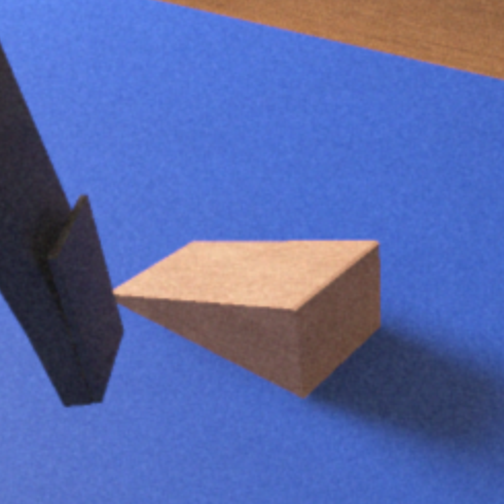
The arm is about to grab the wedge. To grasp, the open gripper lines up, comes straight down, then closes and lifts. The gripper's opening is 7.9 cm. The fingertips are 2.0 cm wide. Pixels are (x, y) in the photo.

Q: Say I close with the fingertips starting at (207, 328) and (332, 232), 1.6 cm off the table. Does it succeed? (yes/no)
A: yes
